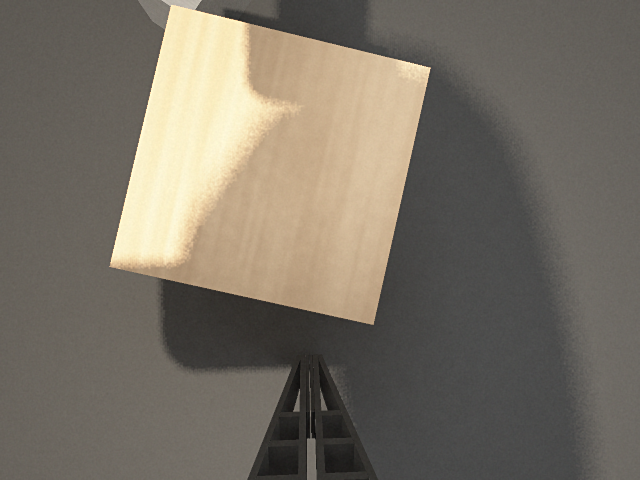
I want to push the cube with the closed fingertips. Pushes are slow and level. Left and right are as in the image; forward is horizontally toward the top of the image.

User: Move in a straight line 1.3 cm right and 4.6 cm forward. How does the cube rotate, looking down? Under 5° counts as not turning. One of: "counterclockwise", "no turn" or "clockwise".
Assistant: counterclockwise

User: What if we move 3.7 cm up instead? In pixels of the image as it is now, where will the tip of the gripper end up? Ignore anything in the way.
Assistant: [310, 413]
